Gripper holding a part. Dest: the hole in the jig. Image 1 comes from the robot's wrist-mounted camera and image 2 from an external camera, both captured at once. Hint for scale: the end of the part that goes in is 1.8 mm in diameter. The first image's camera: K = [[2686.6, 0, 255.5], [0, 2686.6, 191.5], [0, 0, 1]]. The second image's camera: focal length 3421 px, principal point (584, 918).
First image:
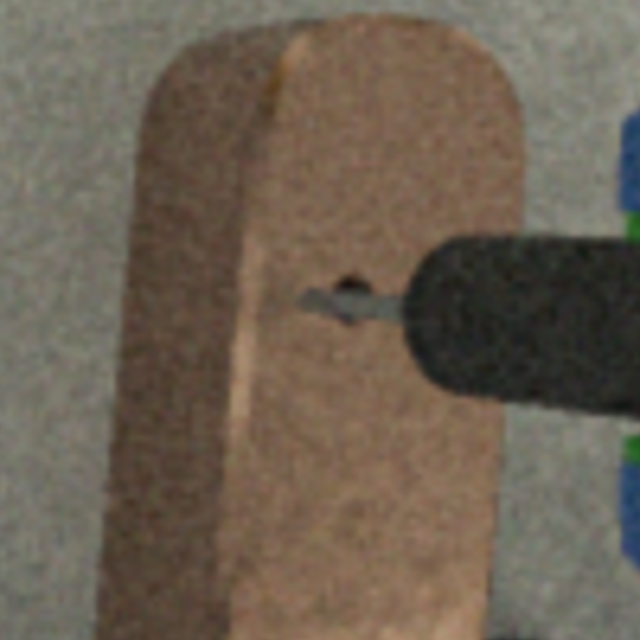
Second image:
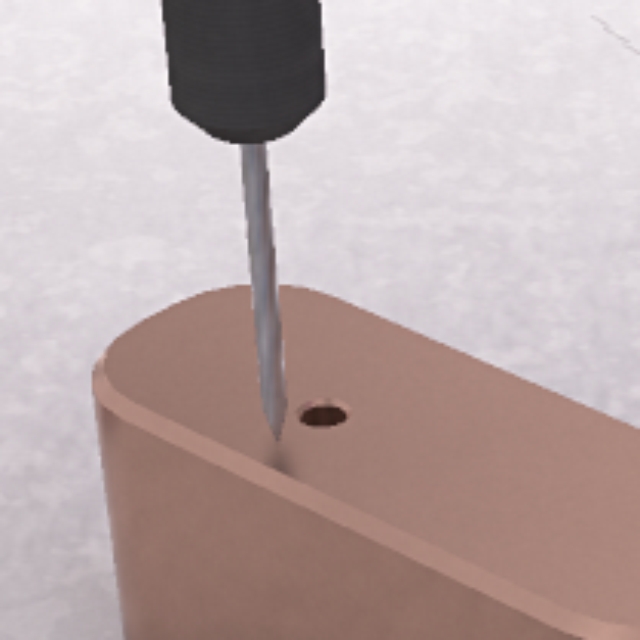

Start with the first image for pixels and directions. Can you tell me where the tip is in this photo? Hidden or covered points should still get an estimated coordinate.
(293, 300)
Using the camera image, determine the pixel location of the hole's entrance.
(355, 300)
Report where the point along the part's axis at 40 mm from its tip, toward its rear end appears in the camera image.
(593, 325)
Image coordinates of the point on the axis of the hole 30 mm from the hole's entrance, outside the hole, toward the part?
(571, 318)
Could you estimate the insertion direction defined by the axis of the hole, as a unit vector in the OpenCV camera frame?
[-0.41, 0.00, 0.91]
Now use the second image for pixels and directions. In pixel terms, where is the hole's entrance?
(323, 412)
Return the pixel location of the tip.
(277, 440)
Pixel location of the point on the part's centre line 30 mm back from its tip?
(244, 38)
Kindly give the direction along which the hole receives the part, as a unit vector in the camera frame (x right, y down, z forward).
[0.02, 0.78, 0.63]
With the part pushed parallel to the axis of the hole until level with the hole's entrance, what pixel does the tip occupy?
(277, 442)
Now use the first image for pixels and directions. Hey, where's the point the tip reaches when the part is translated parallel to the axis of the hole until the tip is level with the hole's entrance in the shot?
(292, 300)
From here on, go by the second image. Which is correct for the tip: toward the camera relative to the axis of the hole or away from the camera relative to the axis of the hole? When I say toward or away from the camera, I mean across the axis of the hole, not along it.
toward
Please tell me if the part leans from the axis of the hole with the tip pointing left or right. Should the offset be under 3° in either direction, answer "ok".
ok
